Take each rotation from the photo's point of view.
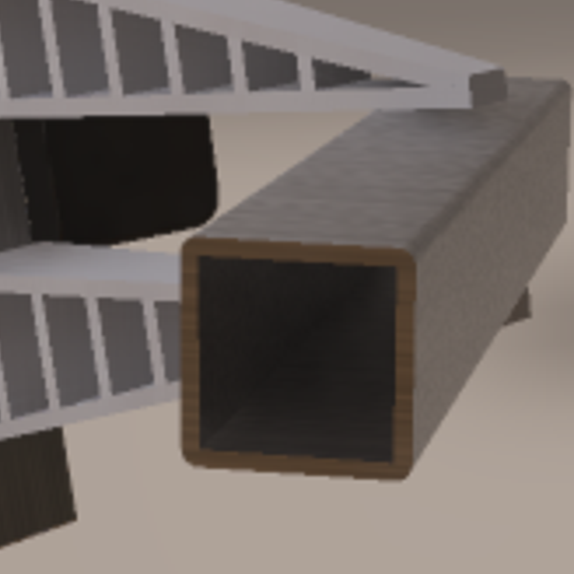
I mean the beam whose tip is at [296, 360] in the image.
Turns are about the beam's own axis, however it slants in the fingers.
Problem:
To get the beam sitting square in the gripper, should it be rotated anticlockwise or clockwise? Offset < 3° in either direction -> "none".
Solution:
anticlockwise
